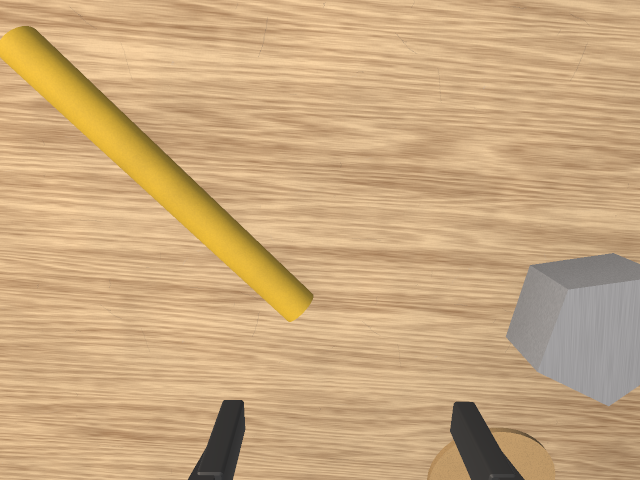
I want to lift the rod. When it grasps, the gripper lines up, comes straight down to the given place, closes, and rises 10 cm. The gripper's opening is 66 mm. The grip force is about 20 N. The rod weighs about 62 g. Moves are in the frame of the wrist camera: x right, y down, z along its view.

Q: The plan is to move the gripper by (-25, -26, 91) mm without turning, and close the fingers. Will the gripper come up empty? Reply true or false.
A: true

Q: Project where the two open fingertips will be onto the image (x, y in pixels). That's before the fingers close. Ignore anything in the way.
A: (233, 293) and (350, 294)

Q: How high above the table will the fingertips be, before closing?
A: 15 mm
